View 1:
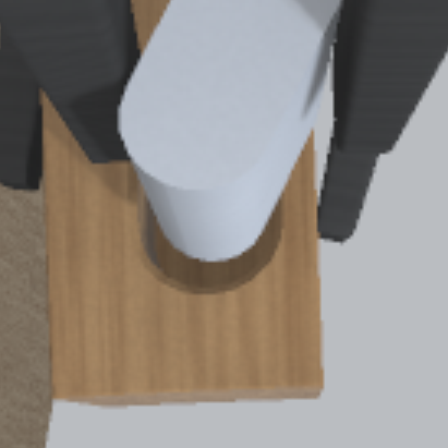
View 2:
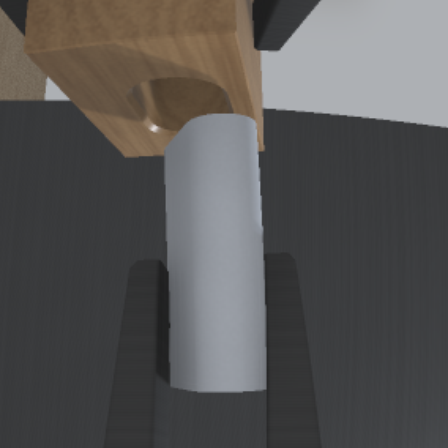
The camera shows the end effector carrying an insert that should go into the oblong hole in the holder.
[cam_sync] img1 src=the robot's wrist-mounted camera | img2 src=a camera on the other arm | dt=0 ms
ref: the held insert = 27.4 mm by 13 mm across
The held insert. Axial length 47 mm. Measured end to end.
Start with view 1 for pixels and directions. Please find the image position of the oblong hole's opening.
(203, 163)
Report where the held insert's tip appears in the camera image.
(238, 154)
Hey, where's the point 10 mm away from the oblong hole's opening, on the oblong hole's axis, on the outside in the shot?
(197, 146)
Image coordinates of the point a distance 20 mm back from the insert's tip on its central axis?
(236, 116)
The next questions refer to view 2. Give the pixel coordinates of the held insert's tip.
(207, 138)
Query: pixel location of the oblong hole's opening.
(184, 111)
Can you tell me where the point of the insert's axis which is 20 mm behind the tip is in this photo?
(212, 240)
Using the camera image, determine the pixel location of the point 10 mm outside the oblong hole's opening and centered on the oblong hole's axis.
(184, 159)
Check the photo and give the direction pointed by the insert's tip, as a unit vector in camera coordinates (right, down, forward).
[-0.02, -1.00, 0.06]
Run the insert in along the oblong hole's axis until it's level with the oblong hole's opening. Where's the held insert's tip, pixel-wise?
(207, 110)
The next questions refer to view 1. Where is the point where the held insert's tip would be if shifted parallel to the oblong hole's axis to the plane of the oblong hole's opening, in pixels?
(240, 164)
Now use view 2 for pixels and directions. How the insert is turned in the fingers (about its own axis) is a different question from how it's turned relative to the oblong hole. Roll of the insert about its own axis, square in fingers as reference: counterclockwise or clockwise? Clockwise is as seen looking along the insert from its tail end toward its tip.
Clockwise
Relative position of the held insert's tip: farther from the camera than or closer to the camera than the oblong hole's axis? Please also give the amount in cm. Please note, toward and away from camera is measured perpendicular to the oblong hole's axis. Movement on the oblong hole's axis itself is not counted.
0.04 cm closer
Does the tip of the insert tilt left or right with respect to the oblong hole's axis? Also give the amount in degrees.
2° left
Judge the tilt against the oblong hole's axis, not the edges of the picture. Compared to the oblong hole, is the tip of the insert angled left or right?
Left.
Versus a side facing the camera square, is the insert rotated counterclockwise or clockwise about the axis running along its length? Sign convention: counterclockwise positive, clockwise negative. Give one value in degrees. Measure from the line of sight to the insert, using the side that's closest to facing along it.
-19
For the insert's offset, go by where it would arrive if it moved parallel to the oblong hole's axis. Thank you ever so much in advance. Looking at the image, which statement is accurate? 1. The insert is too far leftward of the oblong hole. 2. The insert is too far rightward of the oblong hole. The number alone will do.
2
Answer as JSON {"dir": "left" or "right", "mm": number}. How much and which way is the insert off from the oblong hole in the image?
{"dir": "right", "mm": 4.5}
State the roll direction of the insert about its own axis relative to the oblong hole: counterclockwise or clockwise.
Clockwise
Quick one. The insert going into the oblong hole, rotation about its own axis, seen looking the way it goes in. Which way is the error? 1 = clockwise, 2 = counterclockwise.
1
